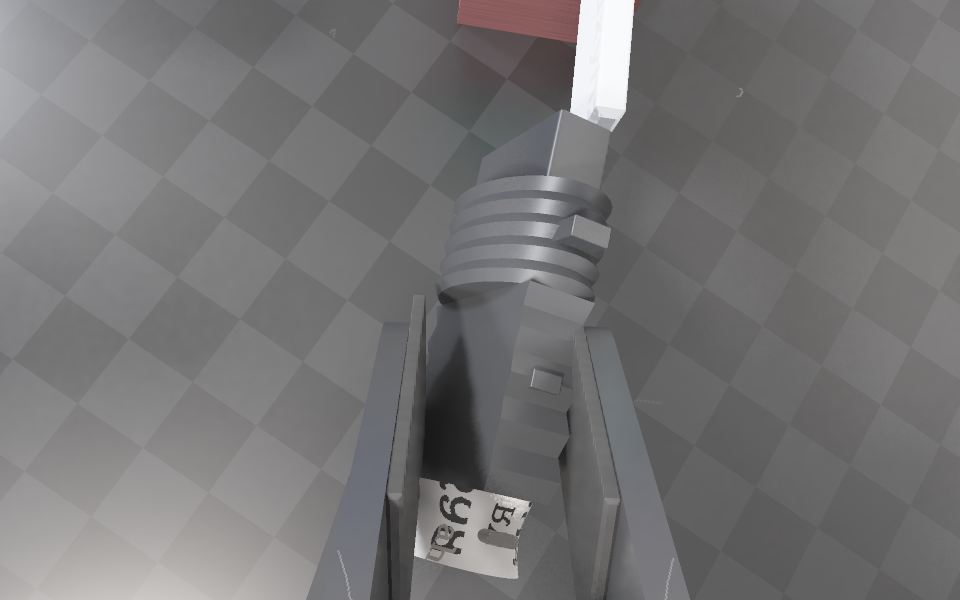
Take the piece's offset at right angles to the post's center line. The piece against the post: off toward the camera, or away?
toward the camera

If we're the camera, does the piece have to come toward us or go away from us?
away from us

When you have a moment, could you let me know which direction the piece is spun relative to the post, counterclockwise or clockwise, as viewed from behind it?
Clockwise

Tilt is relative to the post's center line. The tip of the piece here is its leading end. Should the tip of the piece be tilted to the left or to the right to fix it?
The tip should be tilted to the left.

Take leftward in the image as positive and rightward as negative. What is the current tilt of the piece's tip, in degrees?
-6°

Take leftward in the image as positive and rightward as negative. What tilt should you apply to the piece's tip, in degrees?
6°

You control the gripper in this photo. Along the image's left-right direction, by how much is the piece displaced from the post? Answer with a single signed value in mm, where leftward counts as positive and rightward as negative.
+8 mm

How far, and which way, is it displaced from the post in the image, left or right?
8 mm left

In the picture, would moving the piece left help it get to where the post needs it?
No

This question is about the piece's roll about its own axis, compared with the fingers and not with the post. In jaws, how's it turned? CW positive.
+25°

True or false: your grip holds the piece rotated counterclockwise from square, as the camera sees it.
False

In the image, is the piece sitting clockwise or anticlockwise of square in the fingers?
clockwise
